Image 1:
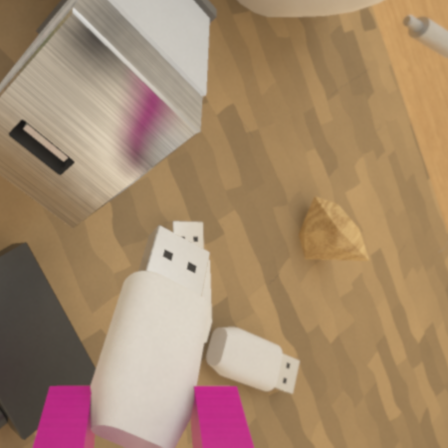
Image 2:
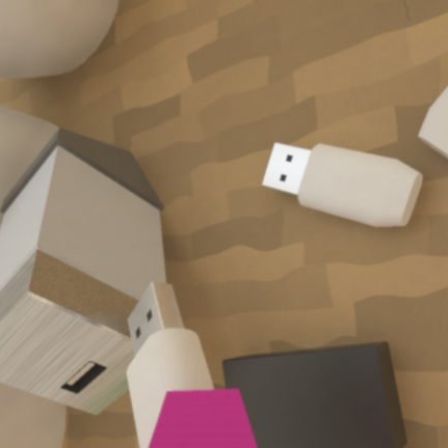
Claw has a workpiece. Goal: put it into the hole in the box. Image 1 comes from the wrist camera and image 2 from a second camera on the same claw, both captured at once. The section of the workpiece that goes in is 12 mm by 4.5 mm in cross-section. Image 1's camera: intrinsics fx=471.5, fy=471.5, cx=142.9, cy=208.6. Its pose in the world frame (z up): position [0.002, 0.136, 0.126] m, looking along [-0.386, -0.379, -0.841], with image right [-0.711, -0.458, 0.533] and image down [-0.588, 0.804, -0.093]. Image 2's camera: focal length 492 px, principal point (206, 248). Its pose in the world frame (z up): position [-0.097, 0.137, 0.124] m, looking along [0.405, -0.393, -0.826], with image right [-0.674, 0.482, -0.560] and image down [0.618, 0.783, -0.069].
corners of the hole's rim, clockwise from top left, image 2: (59, 387), (89, 360), (108, 367), (77, 394)
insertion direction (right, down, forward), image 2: [-0.13, -0.64, 0.76]
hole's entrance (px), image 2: (83, 377)
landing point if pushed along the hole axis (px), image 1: (180, 230)
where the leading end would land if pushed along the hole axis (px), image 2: (148, 288)
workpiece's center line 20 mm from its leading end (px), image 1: (157, 332)
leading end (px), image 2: (149, 301)
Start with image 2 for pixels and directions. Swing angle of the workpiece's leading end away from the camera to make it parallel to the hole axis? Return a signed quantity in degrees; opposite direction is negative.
6
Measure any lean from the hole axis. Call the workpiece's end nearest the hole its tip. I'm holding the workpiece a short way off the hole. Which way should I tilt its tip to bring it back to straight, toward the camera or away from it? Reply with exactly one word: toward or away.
away
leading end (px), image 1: (179, 243)
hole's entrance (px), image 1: (41, 148)
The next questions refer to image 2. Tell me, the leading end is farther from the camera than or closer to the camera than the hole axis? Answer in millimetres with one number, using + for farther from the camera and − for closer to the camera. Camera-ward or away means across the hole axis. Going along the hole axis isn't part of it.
-29.4
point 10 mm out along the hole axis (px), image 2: (80, 415)
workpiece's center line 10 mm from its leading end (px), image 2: (159, 344)
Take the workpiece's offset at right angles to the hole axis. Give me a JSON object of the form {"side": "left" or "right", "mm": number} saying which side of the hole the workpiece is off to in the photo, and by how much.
{"side": "right", "mm": 13.4}
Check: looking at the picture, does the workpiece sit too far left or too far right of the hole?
Too far right
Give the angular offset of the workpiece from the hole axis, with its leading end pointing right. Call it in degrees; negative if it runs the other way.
-9
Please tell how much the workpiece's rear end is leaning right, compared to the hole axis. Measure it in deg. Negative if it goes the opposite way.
9
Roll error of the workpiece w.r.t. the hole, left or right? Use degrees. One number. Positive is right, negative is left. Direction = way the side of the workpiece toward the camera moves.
-15
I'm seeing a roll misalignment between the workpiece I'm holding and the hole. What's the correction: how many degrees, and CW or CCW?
15° CW
